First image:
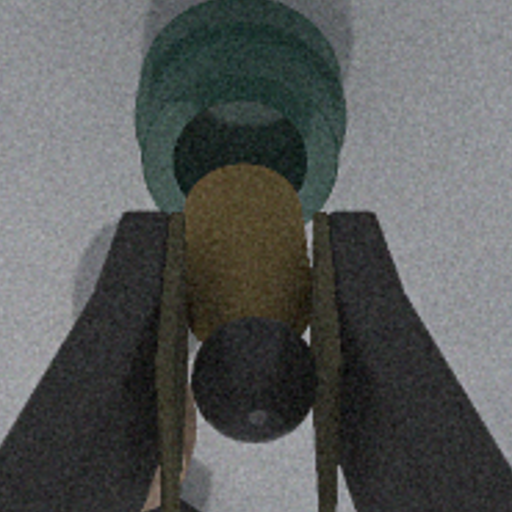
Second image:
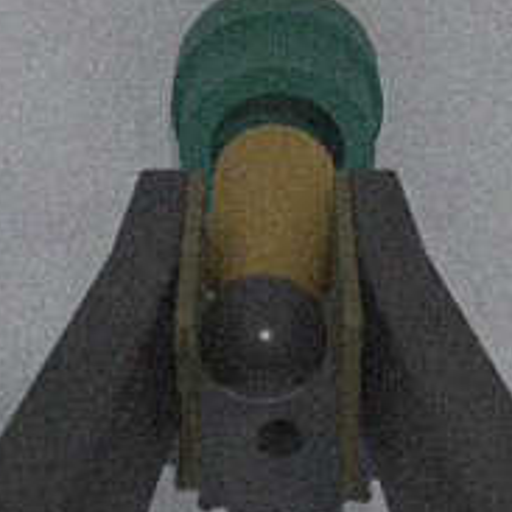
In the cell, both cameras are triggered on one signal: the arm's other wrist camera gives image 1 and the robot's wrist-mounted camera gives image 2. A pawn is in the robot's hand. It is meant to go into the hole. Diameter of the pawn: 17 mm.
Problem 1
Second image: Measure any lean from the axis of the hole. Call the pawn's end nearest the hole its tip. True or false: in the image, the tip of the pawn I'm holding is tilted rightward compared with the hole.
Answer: True
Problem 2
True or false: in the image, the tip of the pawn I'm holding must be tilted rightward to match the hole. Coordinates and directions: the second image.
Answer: False
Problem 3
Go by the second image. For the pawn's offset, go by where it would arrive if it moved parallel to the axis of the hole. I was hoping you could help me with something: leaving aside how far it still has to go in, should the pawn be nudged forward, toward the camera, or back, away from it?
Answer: back
